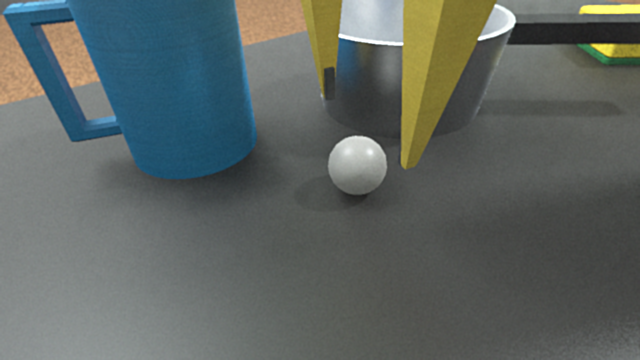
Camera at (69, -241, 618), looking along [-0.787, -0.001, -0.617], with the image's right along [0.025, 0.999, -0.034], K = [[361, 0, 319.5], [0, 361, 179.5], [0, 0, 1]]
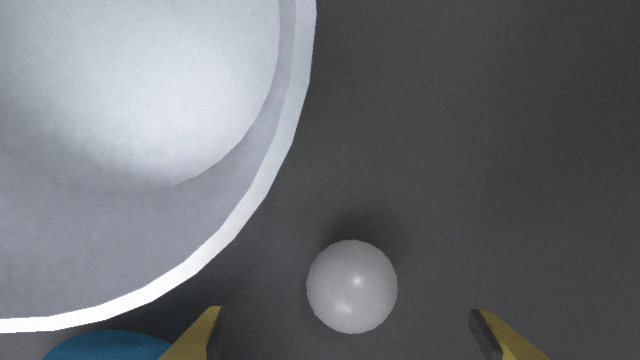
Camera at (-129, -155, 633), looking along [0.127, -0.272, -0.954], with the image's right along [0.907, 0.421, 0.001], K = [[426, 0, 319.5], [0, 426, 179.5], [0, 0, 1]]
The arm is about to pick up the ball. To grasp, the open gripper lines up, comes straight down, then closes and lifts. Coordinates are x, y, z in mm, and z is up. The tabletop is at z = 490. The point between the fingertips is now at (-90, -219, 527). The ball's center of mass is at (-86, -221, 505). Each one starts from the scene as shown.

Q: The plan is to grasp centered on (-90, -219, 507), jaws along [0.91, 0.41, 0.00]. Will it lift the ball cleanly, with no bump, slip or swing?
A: Yes.

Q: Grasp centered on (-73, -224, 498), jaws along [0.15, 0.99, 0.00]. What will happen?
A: It slips out as the fingers close.

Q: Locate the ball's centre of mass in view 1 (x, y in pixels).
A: (357, 165)
